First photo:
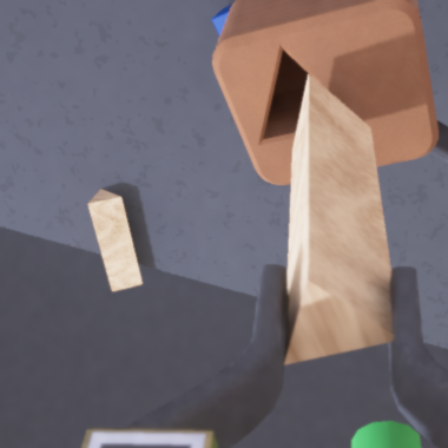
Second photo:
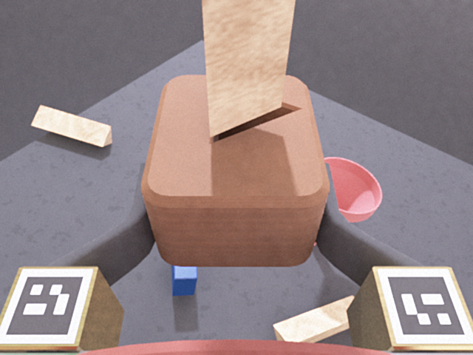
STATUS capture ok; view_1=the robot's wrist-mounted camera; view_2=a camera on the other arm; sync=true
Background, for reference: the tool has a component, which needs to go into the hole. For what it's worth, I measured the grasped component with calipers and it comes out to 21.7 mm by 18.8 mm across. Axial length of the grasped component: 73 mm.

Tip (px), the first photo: [324, 118]
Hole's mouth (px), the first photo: [300, 106]
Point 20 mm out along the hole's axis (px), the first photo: [295, 148]
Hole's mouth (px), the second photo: [241, 108]
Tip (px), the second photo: [233, 107]
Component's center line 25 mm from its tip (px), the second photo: [234, 17]
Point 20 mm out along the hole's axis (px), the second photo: [242, 42]
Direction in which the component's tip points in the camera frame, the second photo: [-0.01, 0.63, 0.78]
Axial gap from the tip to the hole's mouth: 4.8 mm
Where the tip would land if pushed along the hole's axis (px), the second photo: [233, 121]
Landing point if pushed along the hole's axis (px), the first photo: [324, 109]
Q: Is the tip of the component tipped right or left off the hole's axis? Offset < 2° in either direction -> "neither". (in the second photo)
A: neither
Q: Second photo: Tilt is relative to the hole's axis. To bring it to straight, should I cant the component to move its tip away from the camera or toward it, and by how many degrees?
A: Tip toward the camera, 3°
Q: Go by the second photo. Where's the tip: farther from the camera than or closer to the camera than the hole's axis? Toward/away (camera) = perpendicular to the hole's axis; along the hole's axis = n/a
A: Closer
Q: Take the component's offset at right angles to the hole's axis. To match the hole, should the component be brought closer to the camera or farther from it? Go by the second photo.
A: Farther
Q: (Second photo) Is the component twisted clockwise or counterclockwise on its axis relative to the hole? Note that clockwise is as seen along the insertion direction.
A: Counterclockwise
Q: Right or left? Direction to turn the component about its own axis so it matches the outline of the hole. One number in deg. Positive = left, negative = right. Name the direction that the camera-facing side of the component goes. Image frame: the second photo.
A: 2
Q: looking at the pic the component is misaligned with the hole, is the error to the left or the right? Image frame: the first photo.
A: to the right
